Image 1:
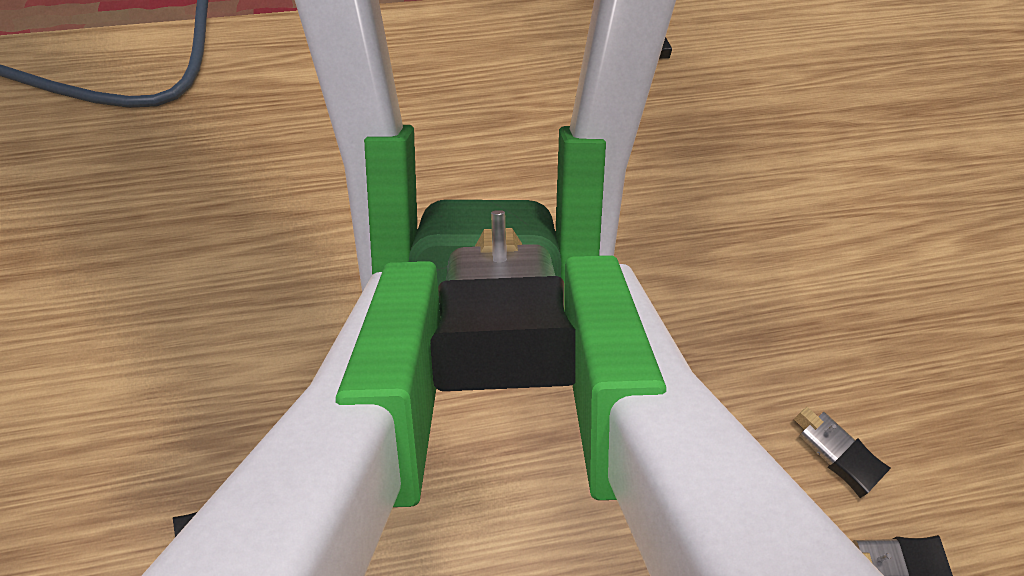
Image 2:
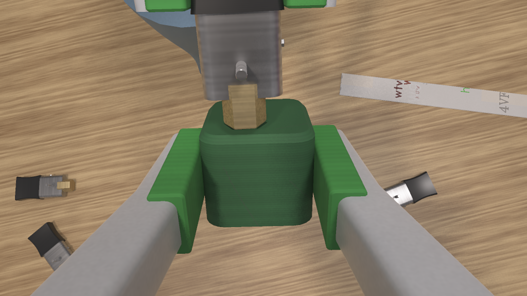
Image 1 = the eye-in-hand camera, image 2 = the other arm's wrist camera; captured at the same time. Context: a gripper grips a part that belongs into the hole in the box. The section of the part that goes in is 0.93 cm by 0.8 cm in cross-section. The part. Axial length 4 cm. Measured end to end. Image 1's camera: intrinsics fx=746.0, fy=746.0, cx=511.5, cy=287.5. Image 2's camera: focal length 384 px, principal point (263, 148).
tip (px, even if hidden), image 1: (498, 250)
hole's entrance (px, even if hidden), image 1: (500, 288)
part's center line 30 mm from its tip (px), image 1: (503, 324)
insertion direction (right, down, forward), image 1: [-0.01, -0.38, 0.92]
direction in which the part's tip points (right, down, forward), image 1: [-0.04, -0.37, 0.93]
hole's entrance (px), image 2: (245, 122)
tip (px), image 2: (245, 122)
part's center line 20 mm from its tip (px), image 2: (238, 27)
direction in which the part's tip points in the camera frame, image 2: [0.04, 0.91, 0.42]
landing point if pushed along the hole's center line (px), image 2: (245, 135)
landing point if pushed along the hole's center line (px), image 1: (498, 244)
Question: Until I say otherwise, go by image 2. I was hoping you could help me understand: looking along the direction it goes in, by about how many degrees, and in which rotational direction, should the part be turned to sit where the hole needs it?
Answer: 2° clockwise
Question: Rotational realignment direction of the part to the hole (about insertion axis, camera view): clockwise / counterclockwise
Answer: clockwise
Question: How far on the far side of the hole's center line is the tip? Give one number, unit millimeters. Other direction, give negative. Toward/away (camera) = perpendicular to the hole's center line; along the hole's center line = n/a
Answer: -8.2
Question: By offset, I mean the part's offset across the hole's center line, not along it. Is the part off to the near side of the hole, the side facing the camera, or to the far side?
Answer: near
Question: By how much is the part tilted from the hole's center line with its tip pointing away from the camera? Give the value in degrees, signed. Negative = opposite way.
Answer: +1
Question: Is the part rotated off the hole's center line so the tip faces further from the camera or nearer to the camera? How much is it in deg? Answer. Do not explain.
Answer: further, 1°
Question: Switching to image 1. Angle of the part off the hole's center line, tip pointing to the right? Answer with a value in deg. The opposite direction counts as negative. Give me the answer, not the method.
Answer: -1
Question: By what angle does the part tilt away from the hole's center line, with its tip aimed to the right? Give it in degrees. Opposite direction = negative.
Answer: -1
